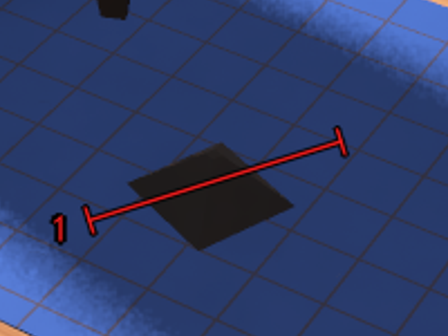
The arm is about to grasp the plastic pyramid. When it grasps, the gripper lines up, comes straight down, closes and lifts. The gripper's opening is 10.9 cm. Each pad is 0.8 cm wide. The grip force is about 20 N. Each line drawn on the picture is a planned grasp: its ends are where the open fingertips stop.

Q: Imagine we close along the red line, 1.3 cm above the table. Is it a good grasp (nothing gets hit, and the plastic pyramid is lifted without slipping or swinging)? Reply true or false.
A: false
